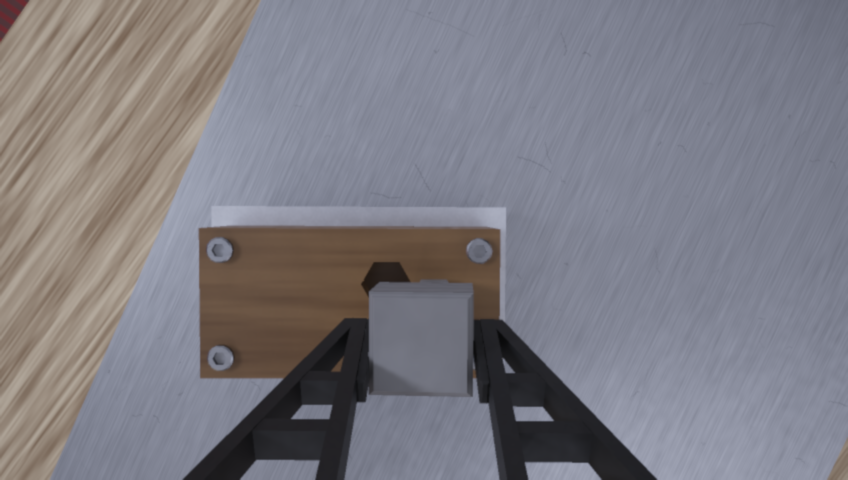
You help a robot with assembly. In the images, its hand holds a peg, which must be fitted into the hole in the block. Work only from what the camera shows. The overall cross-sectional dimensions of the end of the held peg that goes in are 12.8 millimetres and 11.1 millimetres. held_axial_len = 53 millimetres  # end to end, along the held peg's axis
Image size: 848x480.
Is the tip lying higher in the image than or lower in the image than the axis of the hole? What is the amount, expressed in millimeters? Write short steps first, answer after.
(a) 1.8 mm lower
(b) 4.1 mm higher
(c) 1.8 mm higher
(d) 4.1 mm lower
Tip at [433, 301], hole at [386, 284]
Gap along the axis ≈ 2.1 mm
Pushed straight in, it lands at [433, 300]
Its miss has a component of 16.0 px down in the image
Scale that way ≈ 3.93 px/mm
Offset = 16.0 / 3.93 = 4.1 mm
Answer: d
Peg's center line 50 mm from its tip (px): [421, 342]
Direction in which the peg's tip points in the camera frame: [0.06, -0.05, 1.00]
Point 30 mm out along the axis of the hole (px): [381, 300]
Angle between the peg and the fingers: 19°
